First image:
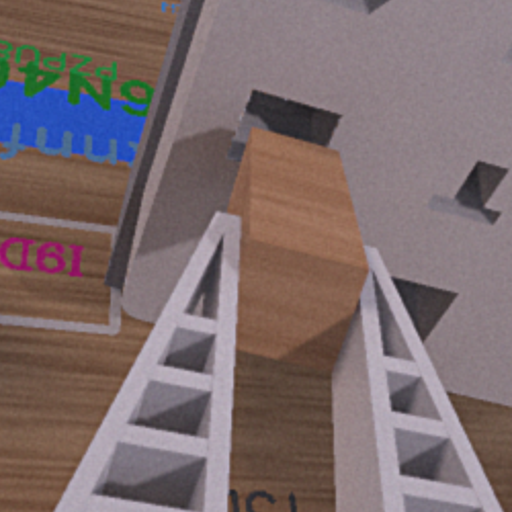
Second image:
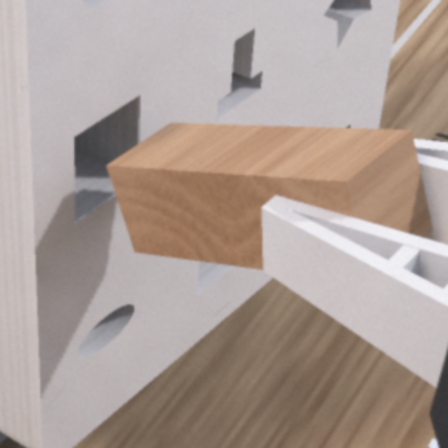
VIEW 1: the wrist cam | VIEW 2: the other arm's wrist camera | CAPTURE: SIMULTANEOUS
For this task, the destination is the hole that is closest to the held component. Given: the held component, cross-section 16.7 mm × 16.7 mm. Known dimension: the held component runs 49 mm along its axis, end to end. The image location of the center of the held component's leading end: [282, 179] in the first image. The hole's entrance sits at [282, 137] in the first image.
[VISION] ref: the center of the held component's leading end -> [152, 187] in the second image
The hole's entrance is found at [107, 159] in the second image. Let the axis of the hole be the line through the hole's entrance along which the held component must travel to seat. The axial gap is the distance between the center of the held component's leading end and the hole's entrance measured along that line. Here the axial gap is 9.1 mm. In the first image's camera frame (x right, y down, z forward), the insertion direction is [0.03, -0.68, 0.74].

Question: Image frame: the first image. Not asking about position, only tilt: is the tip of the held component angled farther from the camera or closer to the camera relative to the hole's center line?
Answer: farther

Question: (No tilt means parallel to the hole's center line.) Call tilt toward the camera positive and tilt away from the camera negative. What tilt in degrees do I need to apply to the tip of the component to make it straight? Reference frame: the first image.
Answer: +22°

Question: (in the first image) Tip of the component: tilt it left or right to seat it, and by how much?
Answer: Right by 3°

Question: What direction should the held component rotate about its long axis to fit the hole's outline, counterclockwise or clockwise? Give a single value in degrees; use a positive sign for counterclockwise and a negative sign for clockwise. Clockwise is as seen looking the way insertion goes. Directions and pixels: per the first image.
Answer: -2

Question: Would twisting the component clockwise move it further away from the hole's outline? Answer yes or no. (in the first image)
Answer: No

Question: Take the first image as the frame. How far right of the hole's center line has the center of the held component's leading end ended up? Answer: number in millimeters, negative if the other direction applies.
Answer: +0.4

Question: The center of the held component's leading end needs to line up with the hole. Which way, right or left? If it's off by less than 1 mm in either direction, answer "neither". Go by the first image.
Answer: neither

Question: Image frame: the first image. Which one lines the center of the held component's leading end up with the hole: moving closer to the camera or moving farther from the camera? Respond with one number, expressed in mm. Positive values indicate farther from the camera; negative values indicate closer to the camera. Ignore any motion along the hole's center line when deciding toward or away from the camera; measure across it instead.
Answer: -2.8

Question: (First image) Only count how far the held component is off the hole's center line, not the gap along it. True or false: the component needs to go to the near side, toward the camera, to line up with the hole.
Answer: True
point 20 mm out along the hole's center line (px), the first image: [278, 209]
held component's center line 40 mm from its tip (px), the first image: [289, 277]
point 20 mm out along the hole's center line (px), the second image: [200, 201]
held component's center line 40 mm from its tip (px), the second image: [340, 202]
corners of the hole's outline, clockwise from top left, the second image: [75, 137], [139, 96], [137, 179], [76, 221]
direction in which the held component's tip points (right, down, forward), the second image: [-0.66, -0.14, 0.74]
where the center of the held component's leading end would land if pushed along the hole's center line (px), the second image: [112, 168]
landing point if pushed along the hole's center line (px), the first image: [284, 148]

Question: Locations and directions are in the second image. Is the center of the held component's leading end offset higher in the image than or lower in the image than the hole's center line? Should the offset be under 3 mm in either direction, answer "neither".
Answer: neither

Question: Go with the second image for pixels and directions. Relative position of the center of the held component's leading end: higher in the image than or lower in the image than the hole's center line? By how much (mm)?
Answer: lower, 1.2 mm
